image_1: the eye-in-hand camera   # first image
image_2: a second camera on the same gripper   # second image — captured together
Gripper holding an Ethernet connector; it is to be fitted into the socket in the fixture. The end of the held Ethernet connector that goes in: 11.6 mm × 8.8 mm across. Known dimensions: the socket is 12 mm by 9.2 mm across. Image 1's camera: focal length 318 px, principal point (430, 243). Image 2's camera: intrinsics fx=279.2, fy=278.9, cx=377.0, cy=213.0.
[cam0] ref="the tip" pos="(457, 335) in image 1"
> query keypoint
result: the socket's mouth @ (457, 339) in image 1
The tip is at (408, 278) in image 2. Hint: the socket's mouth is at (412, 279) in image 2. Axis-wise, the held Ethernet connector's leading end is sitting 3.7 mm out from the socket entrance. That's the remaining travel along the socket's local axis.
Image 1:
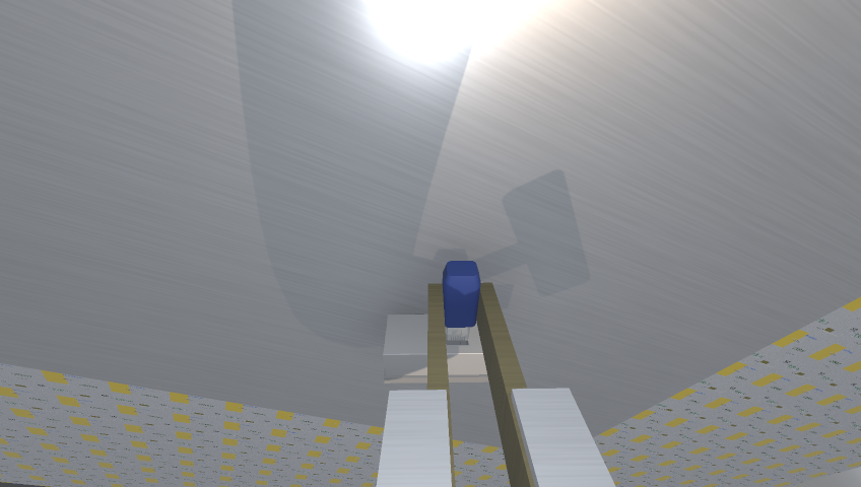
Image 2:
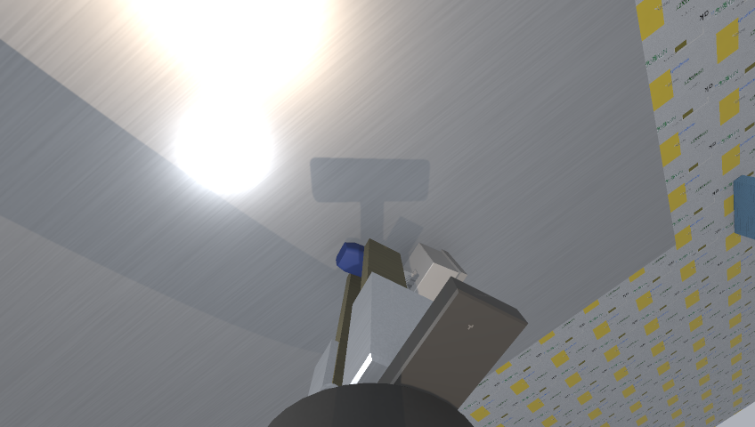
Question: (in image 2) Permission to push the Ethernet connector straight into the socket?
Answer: Yes. It's lined up and straight, so guide it straight in.
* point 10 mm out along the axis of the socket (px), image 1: (457, 328)
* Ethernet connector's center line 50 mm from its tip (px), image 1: (462, 268)
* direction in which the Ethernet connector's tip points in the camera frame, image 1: [0.01, 0.78, 0.62]
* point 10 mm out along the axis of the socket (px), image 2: (400, 275)
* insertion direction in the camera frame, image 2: [0.85, 0.38, 0.37]
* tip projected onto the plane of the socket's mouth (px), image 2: (412, 279)
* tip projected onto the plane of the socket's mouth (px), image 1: (457, 339)
